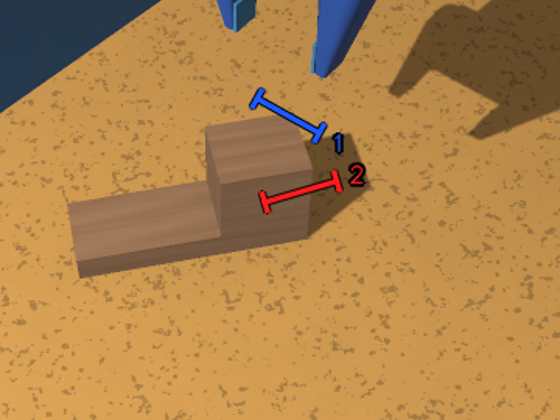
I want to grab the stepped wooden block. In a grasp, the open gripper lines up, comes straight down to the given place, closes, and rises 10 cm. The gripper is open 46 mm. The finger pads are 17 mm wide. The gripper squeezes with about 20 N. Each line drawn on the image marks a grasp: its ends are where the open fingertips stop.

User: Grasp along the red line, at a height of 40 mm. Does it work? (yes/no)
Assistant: no
